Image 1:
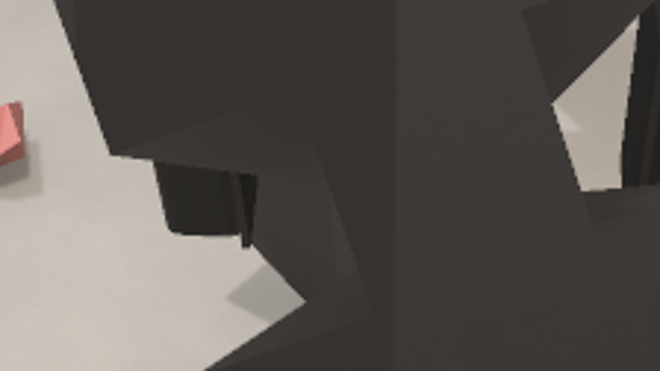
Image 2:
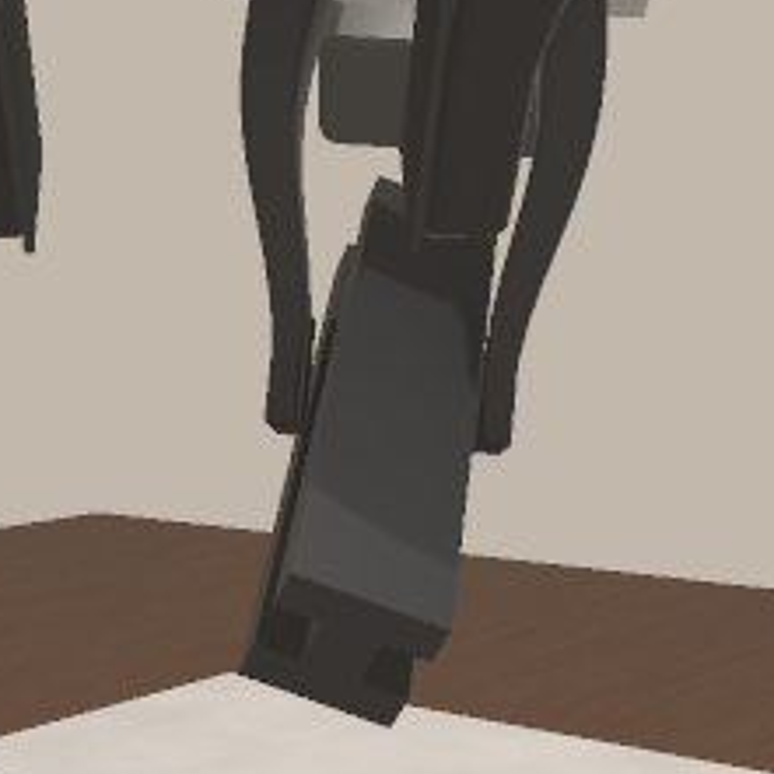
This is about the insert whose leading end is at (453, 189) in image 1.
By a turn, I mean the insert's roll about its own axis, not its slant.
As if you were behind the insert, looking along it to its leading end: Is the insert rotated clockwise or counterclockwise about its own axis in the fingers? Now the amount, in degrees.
19° counterclockwise
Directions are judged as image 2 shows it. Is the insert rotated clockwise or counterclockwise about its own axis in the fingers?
clockwise
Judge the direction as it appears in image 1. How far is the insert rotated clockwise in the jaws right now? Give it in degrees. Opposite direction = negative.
-19
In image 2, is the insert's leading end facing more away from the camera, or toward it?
toward
